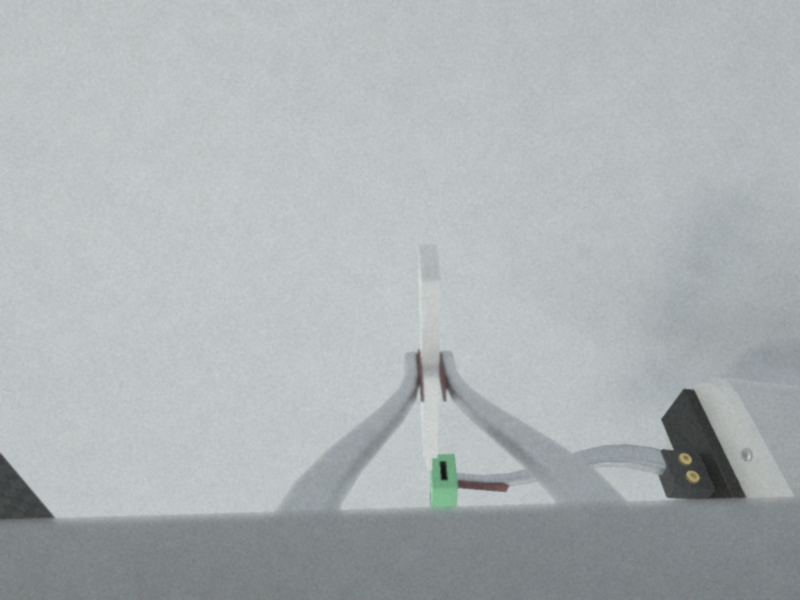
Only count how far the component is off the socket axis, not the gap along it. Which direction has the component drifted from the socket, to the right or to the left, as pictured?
It has drifted to the left.

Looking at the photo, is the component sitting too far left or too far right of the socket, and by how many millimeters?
Too far left, 4.7 mm

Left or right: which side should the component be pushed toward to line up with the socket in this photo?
right

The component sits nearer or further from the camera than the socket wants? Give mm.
Nearer, 4.5 mm.
